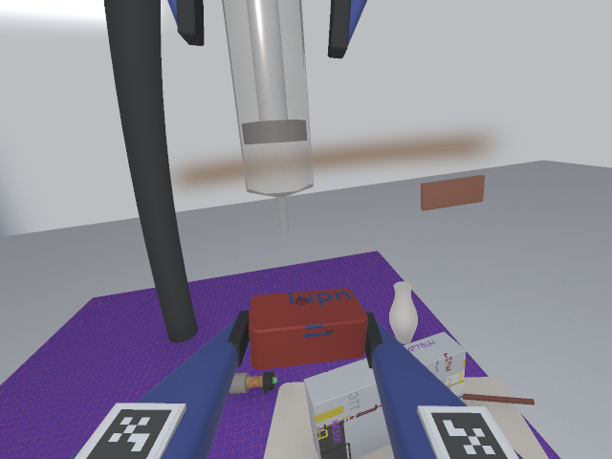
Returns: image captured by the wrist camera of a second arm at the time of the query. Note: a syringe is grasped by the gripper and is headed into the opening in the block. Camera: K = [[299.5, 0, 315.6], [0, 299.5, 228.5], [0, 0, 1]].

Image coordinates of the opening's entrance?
[301, 301]

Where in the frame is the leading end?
[284, 231]

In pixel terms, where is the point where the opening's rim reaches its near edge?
[302, 305]

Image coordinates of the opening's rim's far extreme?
[301, 297]

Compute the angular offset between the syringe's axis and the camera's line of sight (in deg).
74°

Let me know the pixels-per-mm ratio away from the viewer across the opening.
1.4

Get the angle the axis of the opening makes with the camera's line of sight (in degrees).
58°

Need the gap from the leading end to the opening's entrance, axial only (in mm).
28.7 mm

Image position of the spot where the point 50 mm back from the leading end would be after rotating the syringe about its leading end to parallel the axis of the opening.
[283, 72]

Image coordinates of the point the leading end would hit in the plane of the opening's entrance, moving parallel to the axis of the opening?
[285, 303]

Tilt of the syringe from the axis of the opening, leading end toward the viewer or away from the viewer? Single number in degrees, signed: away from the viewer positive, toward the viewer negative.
-3

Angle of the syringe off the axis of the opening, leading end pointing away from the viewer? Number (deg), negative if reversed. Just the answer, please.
-3

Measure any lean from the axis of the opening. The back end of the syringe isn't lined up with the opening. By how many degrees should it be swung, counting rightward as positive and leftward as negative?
+5°

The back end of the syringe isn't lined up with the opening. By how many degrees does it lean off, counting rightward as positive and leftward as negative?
-5°

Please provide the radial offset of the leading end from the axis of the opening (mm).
6.4 mm
